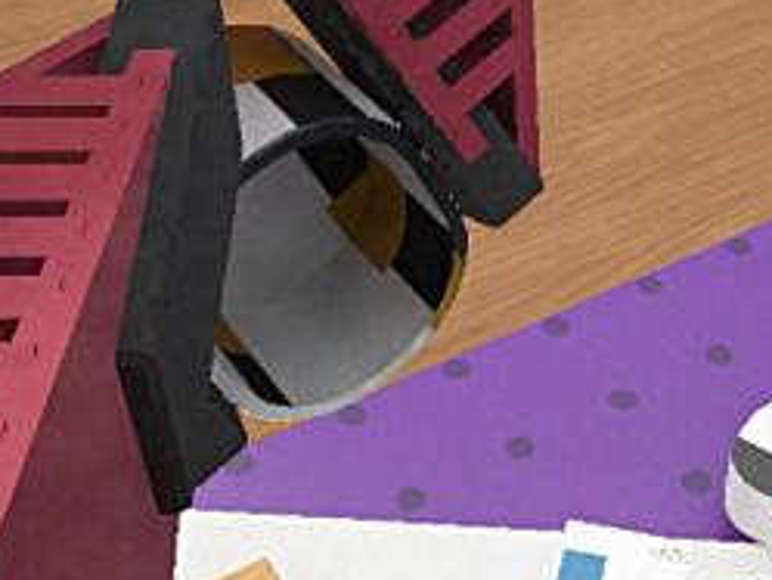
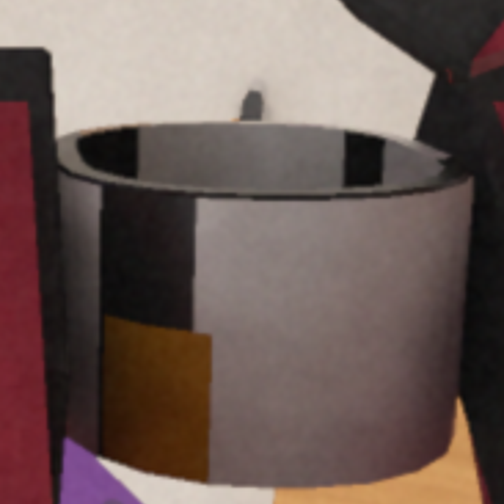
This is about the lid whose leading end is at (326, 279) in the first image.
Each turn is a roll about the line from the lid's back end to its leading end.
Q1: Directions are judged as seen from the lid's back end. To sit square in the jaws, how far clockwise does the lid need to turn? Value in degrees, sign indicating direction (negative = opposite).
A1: 0
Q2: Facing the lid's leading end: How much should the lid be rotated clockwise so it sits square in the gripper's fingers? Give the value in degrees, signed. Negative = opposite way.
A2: 0
